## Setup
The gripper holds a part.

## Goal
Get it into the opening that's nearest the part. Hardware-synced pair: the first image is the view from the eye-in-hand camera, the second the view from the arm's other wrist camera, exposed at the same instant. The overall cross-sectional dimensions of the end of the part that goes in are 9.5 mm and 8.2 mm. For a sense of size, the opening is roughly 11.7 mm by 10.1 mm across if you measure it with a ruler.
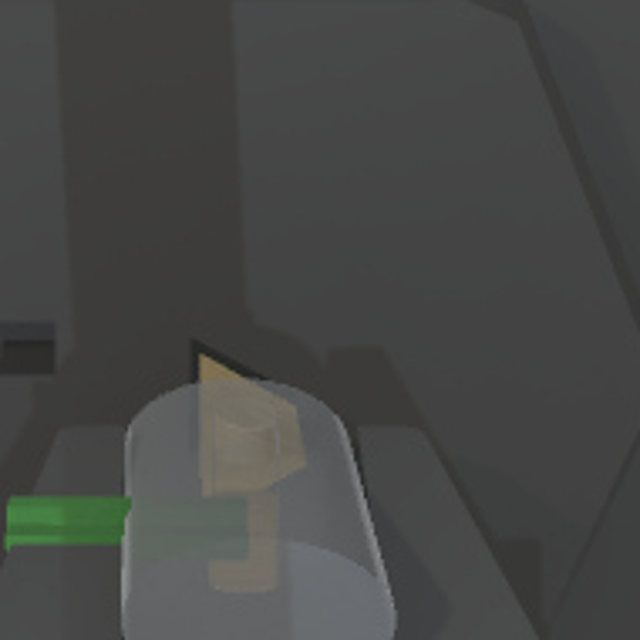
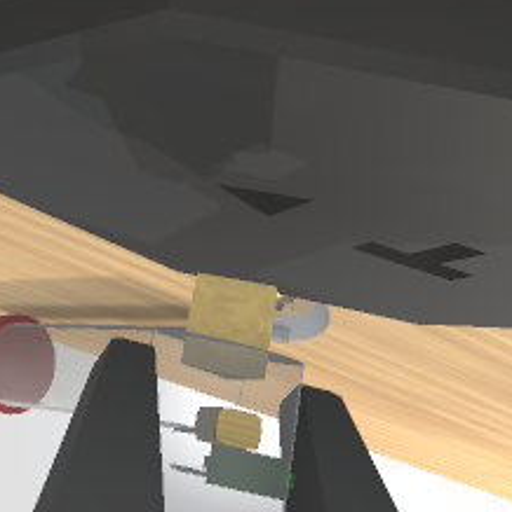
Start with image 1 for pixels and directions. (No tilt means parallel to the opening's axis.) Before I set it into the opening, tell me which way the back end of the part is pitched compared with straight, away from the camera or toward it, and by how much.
Toward the camera by 2°

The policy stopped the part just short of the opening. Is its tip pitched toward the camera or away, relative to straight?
Its tip is pitched away from the camera.

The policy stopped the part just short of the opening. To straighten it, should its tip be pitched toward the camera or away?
Its tip should be pitched toward the camera.

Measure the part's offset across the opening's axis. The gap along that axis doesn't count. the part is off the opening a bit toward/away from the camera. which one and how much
toward, 4.1 mm

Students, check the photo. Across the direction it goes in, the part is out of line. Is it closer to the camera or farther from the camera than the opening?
Closer
